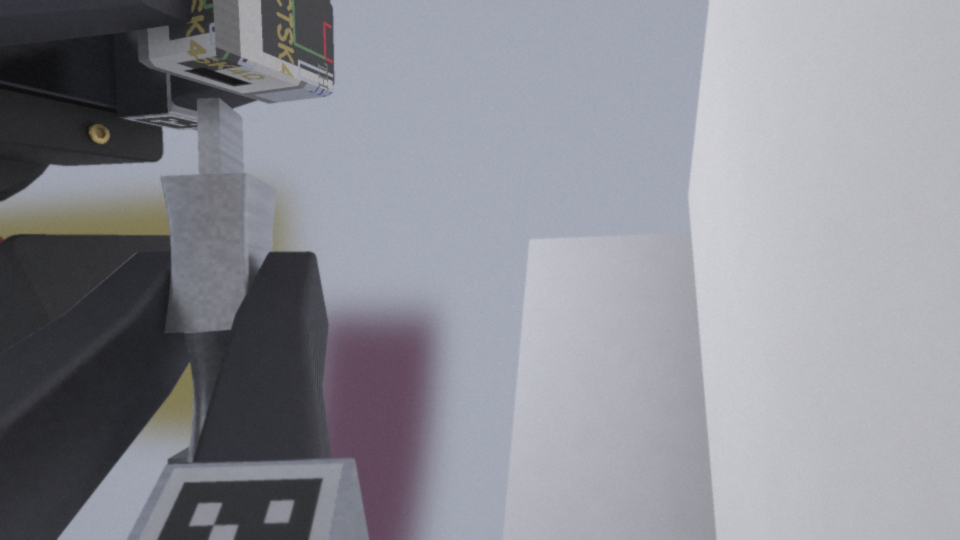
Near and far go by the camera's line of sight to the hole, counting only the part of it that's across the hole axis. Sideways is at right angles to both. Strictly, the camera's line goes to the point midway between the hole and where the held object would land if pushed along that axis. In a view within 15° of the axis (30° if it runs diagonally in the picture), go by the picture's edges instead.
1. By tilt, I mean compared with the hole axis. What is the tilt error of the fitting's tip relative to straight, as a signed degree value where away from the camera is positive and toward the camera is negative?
+7.4°

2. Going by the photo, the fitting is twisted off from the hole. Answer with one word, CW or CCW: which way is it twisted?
CW

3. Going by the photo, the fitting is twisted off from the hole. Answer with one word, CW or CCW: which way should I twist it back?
CCW
